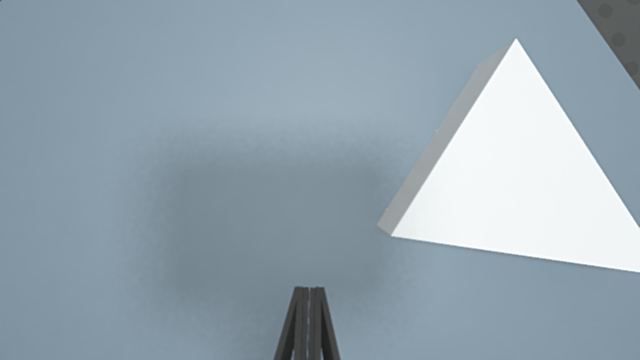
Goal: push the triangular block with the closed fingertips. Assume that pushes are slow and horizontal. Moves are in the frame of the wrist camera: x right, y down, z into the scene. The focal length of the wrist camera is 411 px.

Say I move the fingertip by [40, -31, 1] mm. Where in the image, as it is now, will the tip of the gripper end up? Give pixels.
[447, 196]

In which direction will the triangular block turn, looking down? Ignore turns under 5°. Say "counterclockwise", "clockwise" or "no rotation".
clockwise

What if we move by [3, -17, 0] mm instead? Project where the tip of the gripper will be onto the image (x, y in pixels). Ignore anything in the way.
[318, 246]
